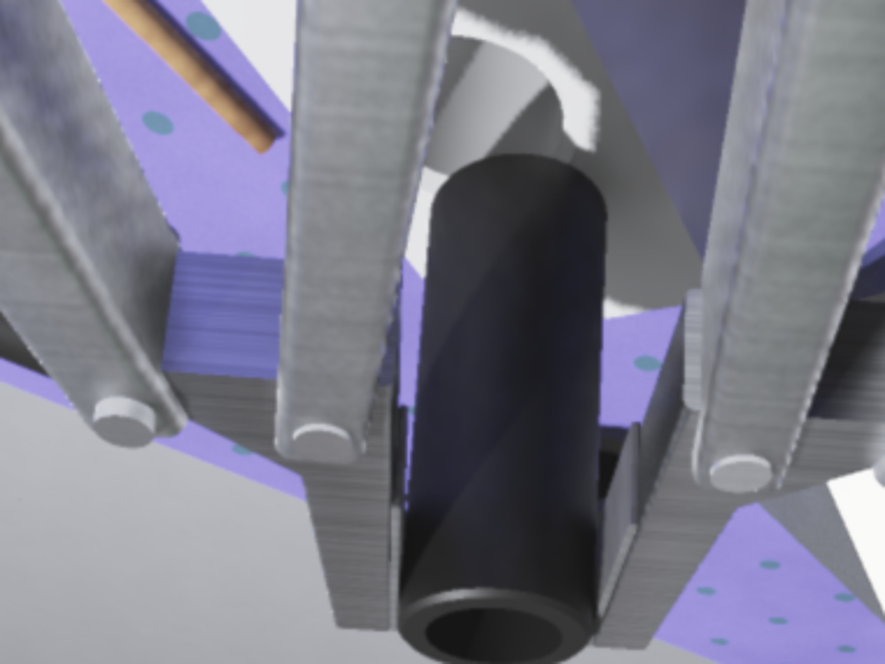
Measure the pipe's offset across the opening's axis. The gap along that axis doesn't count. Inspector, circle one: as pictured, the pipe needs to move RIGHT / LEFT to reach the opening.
Left

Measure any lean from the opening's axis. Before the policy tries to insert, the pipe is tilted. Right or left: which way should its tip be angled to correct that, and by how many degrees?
Right, 7 degrees

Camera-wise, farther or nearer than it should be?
Farther

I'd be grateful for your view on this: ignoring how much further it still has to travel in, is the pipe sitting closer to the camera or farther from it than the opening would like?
farther

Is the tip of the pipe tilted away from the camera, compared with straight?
Yes

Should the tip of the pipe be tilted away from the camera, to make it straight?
No
